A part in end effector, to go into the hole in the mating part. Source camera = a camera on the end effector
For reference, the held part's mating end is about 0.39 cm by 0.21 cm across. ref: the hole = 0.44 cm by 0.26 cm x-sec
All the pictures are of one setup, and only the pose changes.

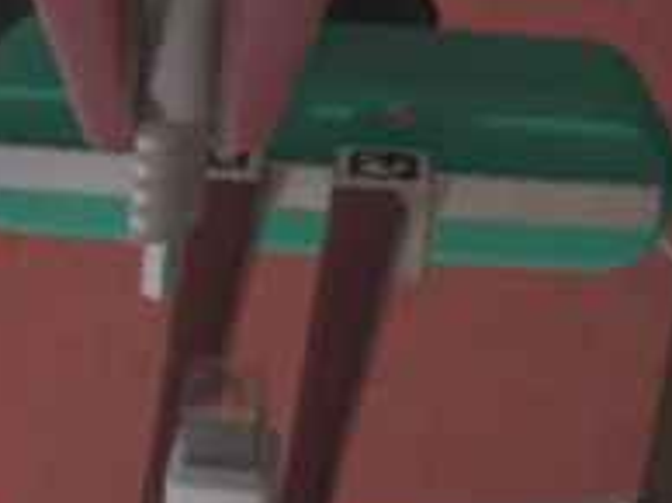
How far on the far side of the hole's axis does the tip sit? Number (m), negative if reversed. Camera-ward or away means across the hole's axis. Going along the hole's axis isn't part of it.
-0.0064
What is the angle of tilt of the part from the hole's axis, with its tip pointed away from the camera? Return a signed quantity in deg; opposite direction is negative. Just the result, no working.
1
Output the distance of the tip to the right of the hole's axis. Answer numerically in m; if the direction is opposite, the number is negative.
-0.0065
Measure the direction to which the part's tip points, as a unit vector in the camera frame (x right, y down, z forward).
[-0.08, 0.94, 0.33]

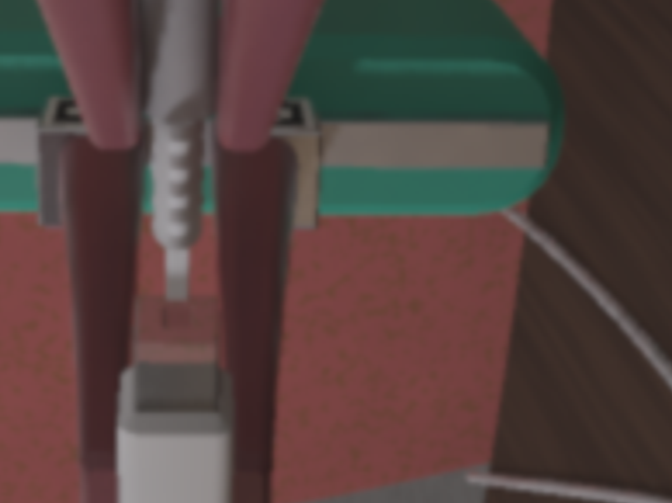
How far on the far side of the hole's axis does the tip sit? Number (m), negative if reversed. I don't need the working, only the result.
0.0000
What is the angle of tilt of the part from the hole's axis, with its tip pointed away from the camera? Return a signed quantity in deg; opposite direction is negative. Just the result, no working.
0
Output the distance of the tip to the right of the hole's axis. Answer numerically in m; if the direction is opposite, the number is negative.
0.0000
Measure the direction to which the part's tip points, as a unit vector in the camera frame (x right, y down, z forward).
[-0.01, 0.95, 0.31]
